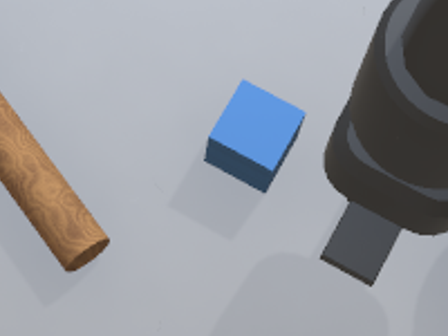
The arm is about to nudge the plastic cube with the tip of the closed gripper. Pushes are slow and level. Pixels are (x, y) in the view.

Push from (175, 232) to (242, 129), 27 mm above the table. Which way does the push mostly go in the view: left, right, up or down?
up

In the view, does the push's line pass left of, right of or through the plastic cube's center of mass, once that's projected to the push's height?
Left of it

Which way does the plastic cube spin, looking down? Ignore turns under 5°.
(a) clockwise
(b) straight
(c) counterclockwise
a
